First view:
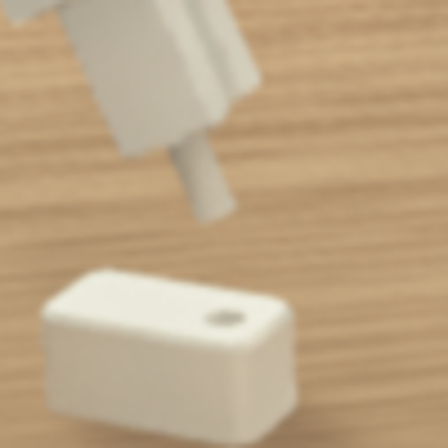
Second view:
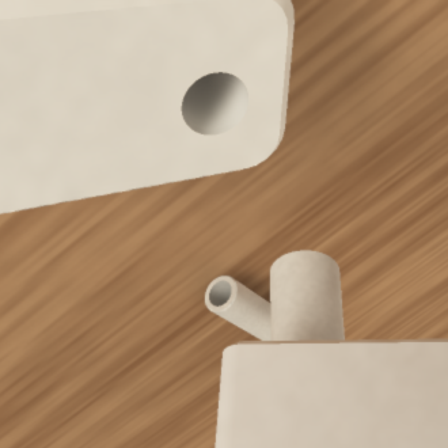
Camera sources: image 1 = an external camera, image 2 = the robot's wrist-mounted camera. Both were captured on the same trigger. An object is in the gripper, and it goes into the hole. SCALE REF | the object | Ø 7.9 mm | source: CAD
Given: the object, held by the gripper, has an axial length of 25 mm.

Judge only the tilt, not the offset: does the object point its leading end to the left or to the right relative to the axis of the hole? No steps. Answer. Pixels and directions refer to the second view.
Right

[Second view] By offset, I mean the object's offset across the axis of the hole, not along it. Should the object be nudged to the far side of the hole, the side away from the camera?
No
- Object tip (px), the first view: (216, 213)
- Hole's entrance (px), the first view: (224, 318)
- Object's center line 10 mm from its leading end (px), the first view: (196, 166)
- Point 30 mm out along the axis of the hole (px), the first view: (219, 174)
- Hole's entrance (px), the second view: (215, 104)
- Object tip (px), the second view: (304, 273)
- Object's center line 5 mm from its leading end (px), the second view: (306, 309)
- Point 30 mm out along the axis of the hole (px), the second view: (316, 284)
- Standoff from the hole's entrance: 24.0 mm
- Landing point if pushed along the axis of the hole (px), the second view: (229, 138)
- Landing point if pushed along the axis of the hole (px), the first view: (220, 329)

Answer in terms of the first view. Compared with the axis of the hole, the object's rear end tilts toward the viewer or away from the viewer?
Away
